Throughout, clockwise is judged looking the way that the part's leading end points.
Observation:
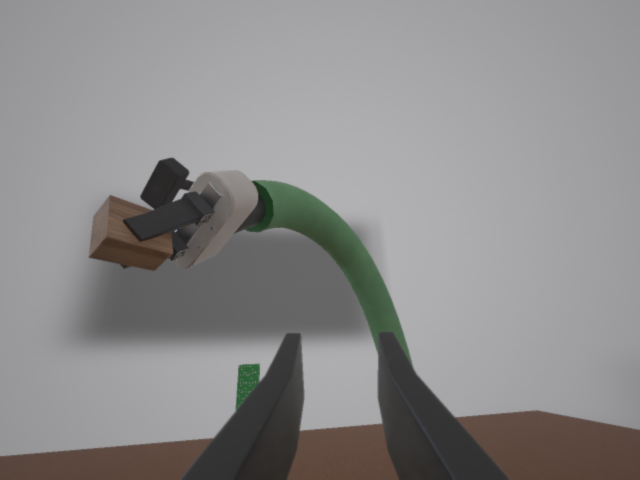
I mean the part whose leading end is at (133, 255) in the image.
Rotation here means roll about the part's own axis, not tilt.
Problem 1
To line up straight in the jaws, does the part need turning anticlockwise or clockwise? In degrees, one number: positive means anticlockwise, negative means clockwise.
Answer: -8
